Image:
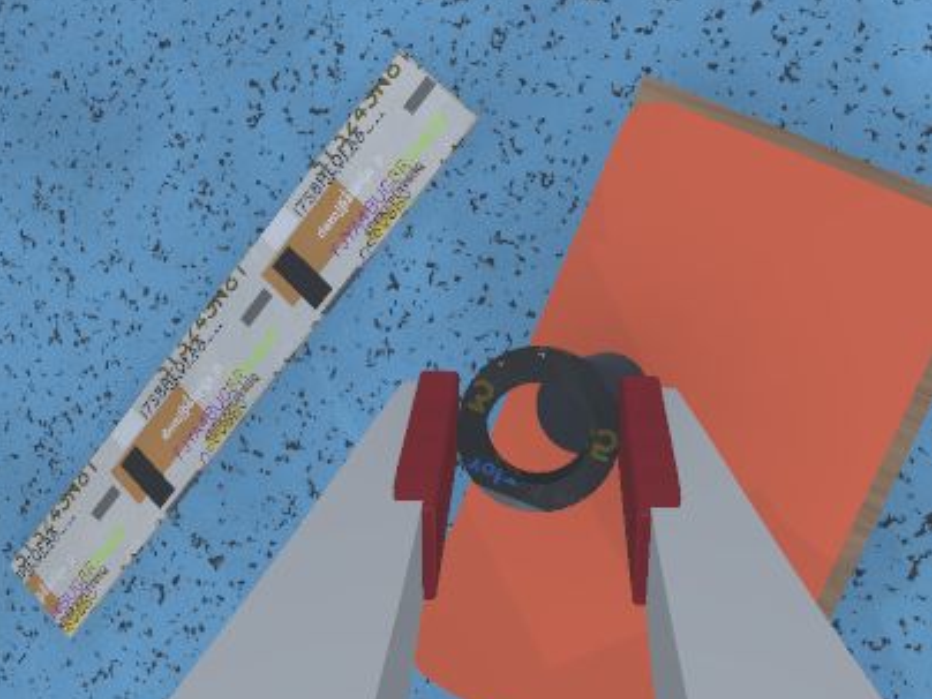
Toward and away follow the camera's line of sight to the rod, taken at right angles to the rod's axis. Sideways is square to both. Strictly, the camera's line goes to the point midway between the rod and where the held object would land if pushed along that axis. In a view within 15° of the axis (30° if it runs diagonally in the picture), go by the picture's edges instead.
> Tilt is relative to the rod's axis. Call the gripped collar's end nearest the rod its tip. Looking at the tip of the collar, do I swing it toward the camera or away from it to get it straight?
Toward
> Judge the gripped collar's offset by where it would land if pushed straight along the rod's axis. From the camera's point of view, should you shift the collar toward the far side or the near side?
The near side
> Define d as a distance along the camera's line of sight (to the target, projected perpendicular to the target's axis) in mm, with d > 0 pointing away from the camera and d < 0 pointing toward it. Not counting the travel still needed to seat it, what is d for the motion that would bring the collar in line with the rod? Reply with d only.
-4.9
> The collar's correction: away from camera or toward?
Toward the camera.
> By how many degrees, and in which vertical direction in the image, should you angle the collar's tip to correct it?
16.0° down
